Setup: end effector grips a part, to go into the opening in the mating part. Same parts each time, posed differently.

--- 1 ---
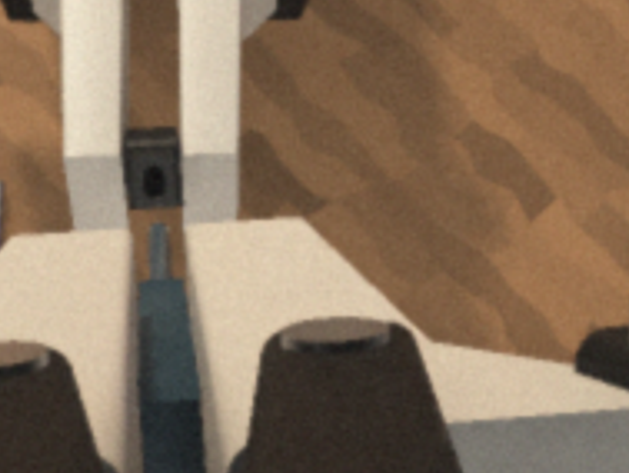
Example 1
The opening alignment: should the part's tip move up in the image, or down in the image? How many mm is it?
0.0 mm
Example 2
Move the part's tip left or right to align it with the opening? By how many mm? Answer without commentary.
0.0 mm
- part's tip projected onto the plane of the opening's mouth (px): [154, 182]
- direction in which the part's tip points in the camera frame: [-0.11, -0.19, 0.97]

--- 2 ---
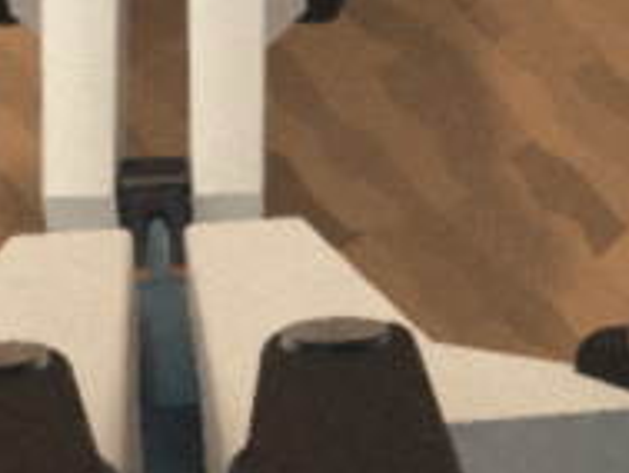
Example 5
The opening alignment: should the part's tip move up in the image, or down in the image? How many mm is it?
down, 0.2 mm
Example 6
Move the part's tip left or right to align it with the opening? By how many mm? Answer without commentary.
0.0 mm
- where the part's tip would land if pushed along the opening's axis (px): [158, 232]
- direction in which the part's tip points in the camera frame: [-0.11, -0.20, 0.97]

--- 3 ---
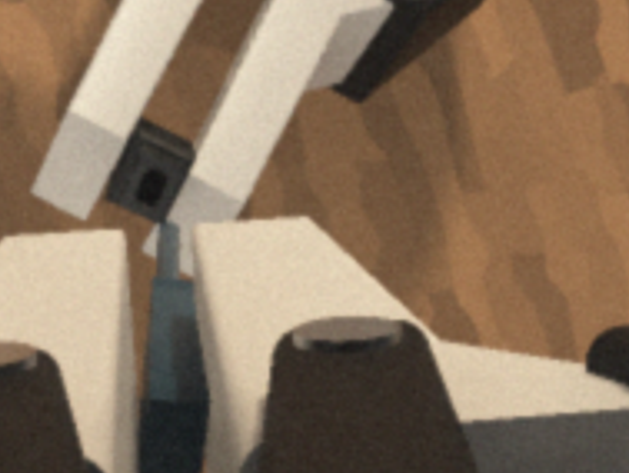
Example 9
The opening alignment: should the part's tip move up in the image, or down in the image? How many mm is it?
up, 3.0 mm
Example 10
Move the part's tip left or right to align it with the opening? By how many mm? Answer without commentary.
left, 1.7 mm
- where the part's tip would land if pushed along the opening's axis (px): [164, 209]
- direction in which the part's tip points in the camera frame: [-0.10, -0.19, 0.98]

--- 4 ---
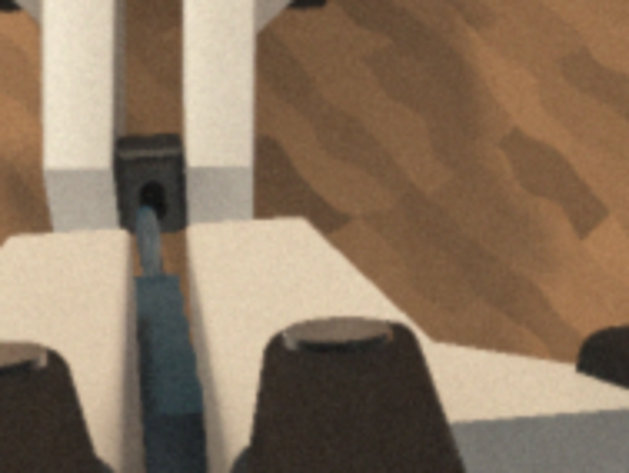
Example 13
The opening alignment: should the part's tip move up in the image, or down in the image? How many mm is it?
up, 0.9 mm
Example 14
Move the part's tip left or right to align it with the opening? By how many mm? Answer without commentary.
right, 0.9 mm
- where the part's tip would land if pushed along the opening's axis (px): [146, 209]
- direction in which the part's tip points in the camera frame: [-0.13, -0.22, 0.97]

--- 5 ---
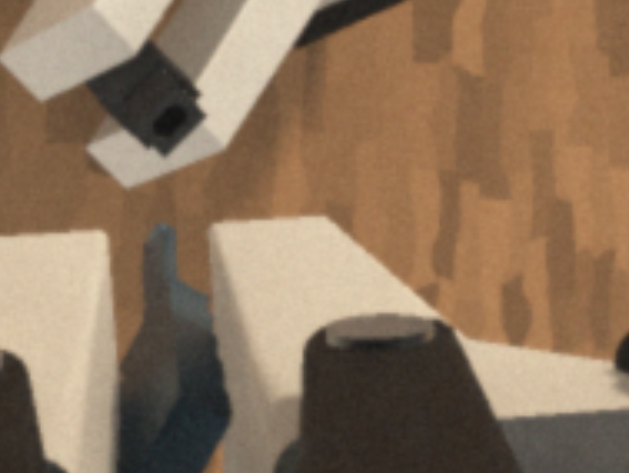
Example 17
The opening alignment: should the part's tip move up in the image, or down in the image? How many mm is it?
up, 6.9 mm
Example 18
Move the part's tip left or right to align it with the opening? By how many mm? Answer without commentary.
right, 7.5 mm
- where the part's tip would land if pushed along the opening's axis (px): [117, 176]
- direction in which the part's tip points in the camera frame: [-0.11, -0.19, 0.97]
